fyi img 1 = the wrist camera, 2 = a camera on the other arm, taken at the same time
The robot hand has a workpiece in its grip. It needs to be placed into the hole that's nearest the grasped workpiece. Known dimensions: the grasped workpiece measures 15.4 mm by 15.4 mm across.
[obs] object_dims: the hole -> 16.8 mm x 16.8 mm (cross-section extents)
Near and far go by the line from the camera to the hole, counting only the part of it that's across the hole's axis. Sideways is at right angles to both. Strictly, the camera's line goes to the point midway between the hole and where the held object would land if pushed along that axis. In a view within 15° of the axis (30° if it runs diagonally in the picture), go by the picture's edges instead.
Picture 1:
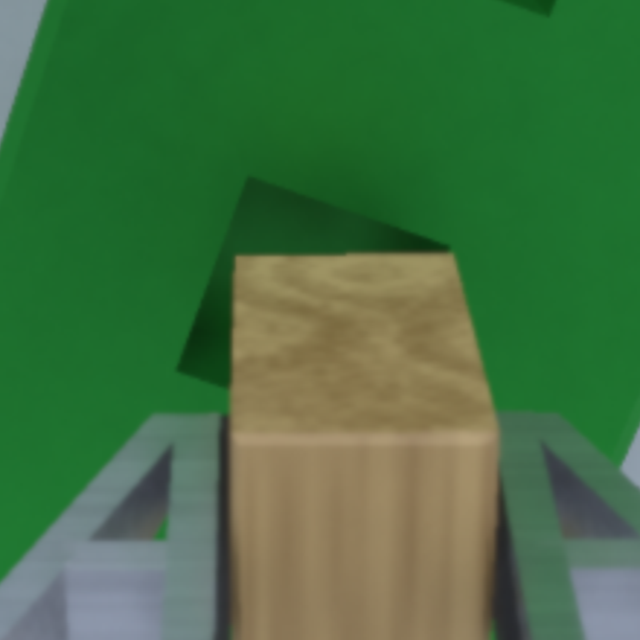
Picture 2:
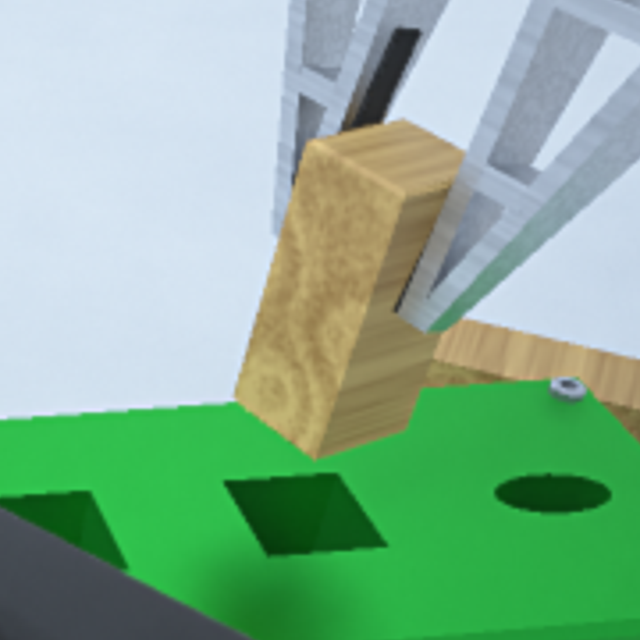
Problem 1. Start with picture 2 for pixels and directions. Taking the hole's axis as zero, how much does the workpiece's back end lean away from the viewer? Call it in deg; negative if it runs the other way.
1
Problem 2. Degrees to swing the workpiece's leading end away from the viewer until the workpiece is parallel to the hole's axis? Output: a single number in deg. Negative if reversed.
1
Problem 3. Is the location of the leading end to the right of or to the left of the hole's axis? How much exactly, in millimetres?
2 mm left
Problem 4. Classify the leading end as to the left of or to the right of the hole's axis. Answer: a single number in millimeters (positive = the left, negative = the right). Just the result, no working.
2
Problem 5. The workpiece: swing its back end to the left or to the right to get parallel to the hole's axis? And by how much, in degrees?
2 degrees left
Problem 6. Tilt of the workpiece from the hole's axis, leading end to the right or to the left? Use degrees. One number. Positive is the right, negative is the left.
-2
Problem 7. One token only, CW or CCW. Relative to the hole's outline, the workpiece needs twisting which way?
CW
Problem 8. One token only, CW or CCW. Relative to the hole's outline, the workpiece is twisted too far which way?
CCW
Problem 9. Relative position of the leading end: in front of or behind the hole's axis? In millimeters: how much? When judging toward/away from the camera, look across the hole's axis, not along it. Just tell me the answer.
0 mm
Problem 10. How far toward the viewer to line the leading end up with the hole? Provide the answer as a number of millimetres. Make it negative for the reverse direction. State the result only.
0
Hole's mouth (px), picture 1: (311, 309)
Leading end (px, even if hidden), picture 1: (342, 355)
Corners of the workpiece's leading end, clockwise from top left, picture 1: (242, 261), (444, 259), (438, 446), (243, 447)
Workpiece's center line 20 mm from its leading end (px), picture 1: (352, 456)
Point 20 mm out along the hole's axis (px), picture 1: (320, 388)
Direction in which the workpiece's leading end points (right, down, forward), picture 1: [0.07, -0.41, 0.91]
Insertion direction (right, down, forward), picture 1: [0.06, -0.38, 0.92]
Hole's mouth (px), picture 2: (303, 513)
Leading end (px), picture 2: (316, 417)
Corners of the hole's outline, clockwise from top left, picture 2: (221, 481), (337, 472), (389, 547), (267, 557)
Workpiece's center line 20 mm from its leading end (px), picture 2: (362, 280)
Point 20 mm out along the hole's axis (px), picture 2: (341, 388)
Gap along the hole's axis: 15 mm
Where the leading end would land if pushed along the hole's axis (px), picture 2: (290, 507)
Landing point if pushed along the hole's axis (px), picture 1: (333, 299)
